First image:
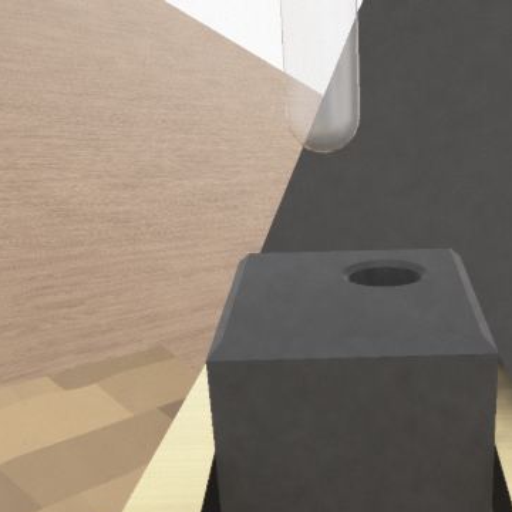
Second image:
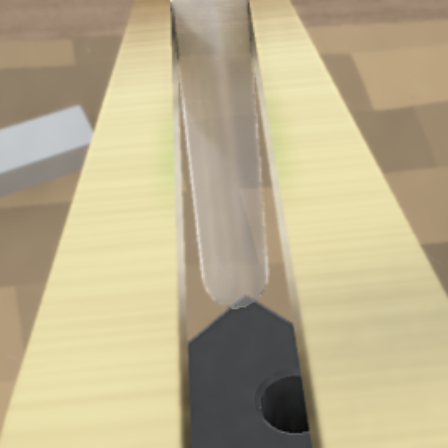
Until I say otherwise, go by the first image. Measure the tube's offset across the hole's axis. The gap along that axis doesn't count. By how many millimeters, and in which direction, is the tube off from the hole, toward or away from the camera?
2.4 mm toward the camera
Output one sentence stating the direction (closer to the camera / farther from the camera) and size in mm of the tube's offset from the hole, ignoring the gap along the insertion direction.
The tube is 2.4 mm closer to the camera.
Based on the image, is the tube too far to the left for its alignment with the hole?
Yes
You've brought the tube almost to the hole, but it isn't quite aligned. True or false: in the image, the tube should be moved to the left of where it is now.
False
